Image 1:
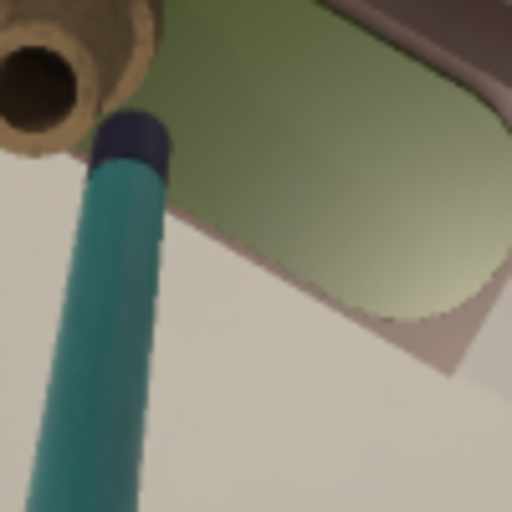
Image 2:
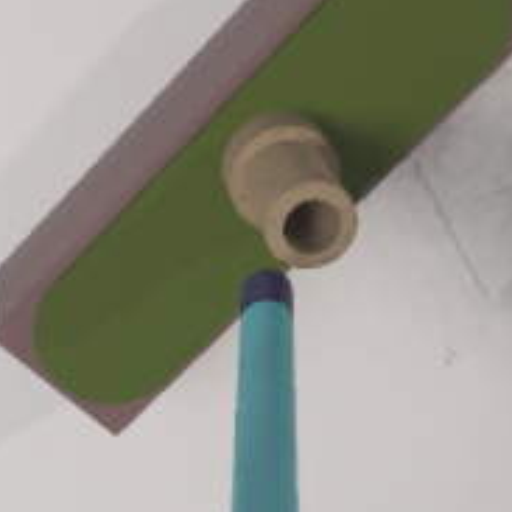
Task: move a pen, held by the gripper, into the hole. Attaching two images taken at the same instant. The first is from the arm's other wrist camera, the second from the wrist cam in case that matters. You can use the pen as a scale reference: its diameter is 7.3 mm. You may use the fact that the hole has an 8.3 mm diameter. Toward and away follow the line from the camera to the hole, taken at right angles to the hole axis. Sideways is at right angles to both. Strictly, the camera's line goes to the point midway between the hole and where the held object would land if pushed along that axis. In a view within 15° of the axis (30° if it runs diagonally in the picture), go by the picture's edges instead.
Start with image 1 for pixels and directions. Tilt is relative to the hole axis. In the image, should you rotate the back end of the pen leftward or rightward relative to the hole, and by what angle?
Leftward, 5°
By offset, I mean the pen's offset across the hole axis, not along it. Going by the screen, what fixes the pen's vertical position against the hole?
Bring it higher
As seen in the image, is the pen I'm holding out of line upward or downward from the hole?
downward
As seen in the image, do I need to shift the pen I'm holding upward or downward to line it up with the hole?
upward
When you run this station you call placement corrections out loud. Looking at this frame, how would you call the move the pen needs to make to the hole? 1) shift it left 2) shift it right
1
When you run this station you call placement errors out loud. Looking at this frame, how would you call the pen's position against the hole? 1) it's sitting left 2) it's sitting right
2
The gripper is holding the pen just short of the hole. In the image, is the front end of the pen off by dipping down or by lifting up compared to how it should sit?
up
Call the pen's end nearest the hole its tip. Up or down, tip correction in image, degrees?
Down 9°
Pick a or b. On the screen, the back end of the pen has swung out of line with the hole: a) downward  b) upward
a
